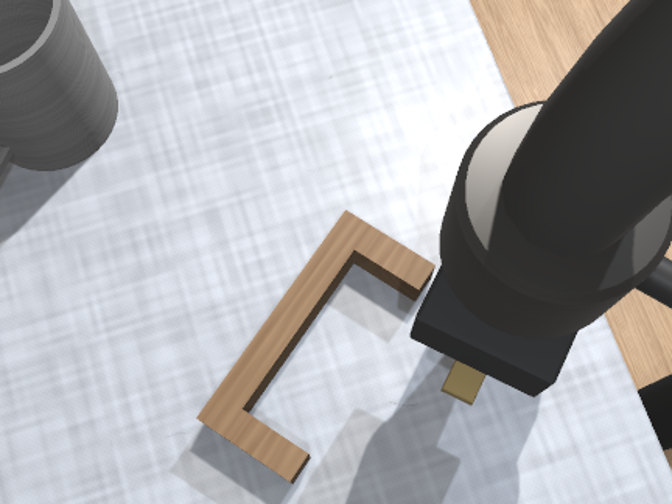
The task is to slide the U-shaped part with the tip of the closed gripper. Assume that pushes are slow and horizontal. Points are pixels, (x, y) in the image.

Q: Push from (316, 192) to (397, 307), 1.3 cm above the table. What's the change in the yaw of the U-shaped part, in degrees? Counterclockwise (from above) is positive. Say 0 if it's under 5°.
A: -35
